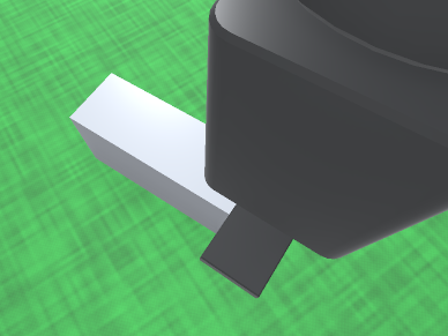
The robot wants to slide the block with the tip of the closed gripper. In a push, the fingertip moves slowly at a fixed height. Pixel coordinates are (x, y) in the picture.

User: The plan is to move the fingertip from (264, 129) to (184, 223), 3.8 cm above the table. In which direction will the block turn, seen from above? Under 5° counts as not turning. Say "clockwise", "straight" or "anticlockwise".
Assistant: clockwise
